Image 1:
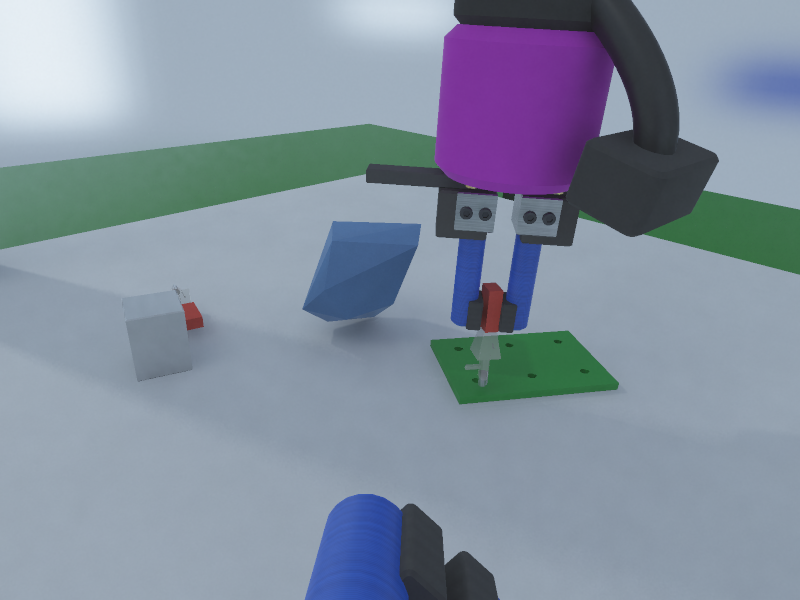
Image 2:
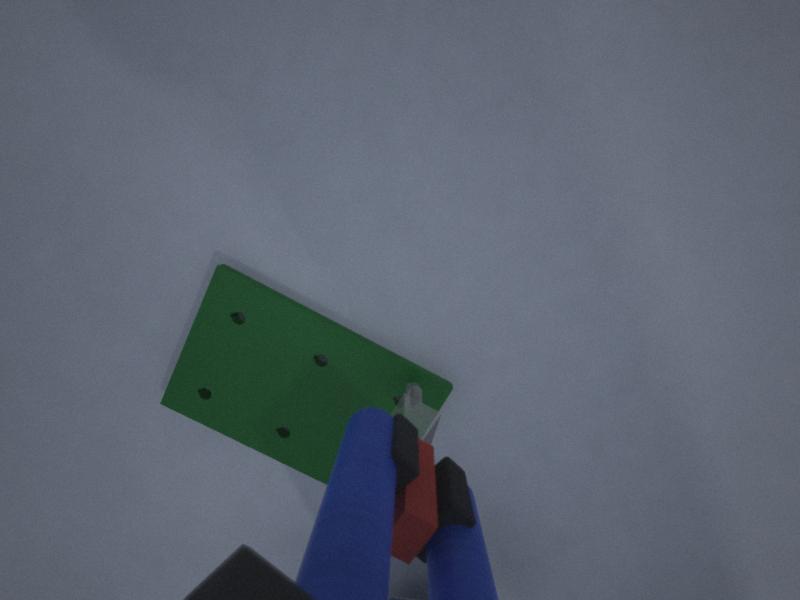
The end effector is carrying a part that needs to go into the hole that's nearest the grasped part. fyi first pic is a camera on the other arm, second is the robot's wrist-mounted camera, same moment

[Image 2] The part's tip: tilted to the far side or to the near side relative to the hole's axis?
Near side
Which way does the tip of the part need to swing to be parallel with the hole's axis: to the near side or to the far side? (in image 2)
Far side
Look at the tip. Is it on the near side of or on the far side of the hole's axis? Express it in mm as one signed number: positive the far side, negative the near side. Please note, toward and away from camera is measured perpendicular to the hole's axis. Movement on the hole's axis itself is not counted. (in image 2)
-7.3
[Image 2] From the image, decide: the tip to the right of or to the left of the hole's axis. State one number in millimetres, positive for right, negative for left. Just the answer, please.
4.1
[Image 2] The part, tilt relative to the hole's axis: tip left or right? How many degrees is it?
Right, 1°
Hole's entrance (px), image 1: (476, 380)
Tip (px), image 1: (481, 384)
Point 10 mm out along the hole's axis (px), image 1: (478, 364)
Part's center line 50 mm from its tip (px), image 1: (491, 295)
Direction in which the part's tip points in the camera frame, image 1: [-0.04, 0.91, 0.41]
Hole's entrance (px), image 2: (401, 401)
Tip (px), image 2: (413, 387)
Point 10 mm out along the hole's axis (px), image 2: (399, 417)
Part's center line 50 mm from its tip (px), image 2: (407, 517)
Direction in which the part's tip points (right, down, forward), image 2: [0.06, -0.26, 0.96]
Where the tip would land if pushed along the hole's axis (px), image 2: (413, 383)
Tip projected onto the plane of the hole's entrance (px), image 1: (481, 389)
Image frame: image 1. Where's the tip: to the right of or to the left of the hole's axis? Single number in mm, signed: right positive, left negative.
3.0
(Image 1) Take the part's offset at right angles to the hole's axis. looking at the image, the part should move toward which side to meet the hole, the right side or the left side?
the left side
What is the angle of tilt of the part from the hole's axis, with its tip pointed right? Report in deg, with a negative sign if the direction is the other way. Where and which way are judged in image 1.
1
